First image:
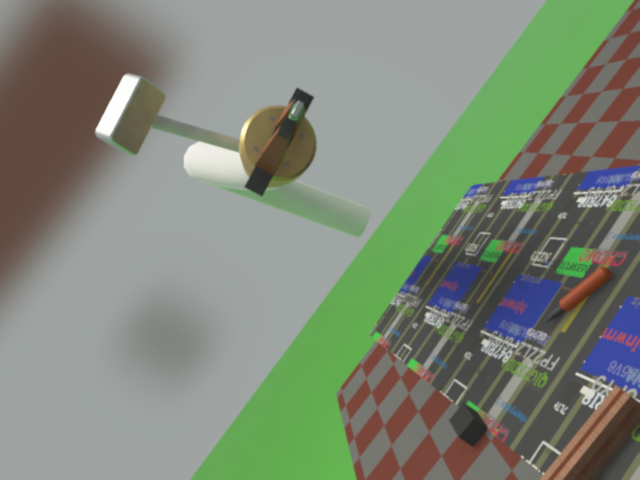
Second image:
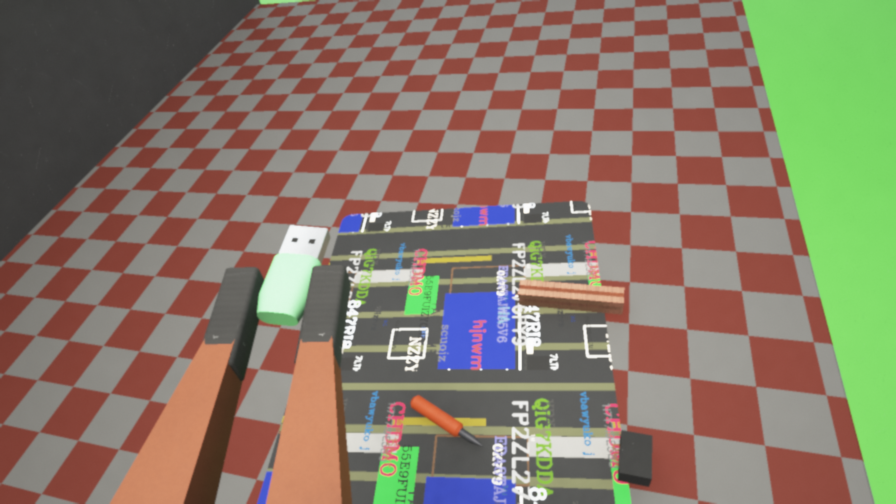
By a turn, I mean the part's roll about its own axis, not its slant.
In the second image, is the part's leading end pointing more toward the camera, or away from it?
away
